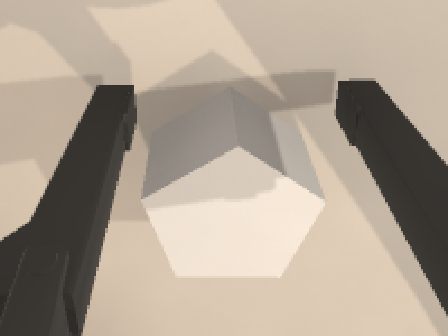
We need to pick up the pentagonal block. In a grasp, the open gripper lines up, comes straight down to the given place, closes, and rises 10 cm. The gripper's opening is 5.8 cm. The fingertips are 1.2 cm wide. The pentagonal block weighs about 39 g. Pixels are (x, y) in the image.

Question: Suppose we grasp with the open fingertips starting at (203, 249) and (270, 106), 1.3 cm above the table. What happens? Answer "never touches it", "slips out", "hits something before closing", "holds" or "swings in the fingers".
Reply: holds
